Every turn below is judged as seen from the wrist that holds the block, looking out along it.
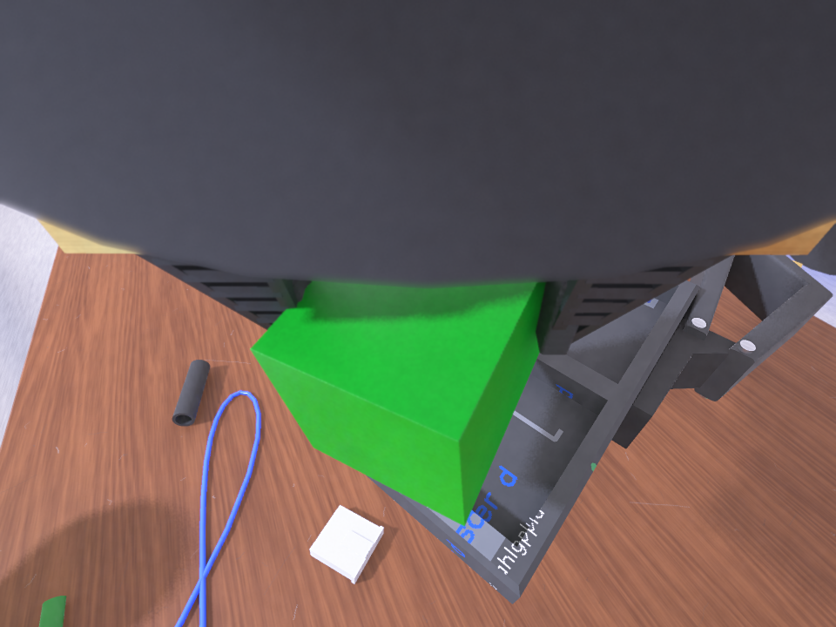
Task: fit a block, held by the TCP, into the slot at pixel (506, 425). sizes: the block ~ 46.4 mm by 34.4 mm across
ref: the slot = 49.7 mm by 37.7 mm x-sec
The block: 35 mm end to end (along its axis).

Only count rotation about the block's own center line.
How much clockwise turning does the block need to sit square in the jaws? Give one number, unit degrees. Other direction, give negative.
-27

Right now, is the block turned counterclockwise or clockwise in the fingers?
clockwise
